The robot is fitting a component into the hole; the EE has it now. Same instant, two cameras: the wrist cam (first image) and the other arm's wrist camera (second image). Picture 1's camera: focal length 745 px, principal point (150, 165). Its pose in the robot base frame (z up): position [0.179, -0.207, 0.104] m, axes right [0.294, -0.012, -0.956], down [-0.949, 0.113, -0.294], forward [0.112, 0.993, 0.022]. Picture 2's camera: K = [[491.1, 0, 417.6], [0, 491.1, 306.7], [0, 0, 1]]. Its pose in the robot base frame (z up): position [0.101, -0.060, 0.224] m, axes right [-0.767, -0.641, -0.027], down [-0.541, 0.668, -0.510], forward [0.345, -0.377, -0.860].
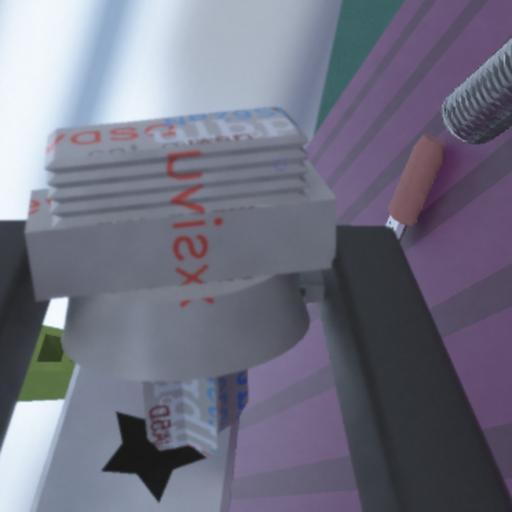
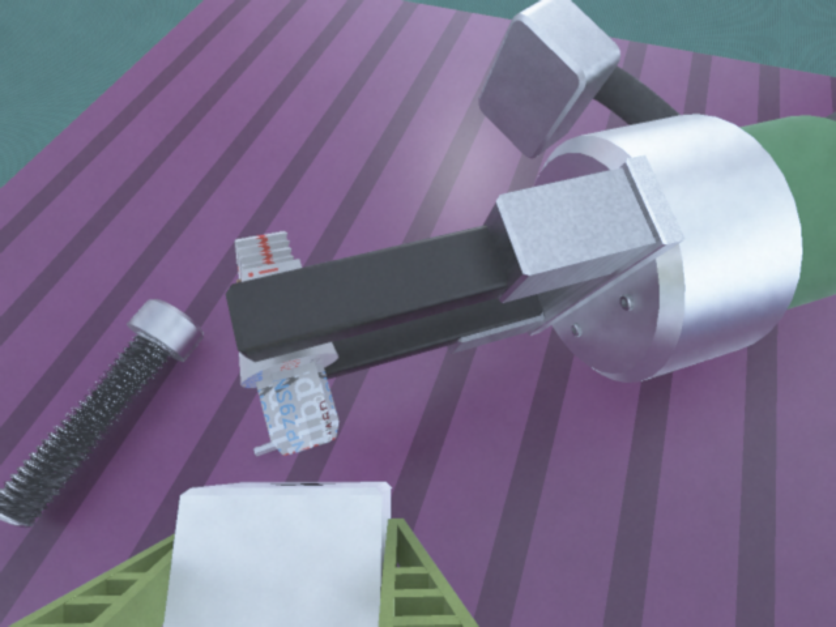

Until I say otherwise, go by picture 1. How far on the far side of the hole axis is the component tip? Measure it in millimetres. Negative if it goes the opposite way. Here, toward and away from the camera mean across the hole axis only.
-1
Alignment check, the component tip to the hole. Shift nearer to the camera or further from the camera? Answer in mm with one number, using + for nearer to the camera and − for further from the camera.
-1
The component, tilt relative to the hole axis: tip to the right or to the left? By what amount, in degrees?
right, 3°
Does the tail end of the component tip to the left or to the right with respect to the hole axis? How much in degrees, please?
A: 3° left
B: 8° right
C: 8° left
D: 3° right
A
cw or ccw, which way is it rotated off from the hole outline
ccw
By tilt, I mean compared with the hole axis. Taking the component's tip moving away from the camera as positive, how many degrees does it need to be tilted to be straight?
19°
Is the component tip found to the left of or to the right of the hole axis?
right
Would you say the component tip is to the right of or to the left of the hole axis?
right
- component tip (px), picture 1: (192, 427)
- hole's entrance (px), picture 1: (152, 448)
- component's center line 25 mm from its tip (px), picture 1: (184, 312)
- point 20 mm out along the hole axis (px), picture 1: (149, 392)
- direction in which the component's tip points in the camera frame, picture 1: [0.08, 0.92, 0.40]
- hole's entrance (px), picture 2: (304, 484)
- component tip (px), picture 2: (311, 447)
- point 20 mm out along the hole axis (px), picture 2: (309, 407)
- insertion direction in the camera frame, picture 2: [0.00, 0.95, -0.30]
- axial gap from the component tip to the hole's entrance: 10 mm
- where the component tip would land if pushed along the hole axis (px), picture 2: (309, 483)
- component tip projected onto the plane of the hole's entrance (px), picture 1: (192, 453)
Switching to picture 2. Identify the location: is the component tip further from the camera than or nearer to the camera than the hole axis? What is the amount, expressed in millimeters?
further, 8 mm
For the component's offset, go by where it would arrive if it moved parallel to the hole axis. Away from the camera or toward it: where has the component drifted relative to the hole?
Away from it
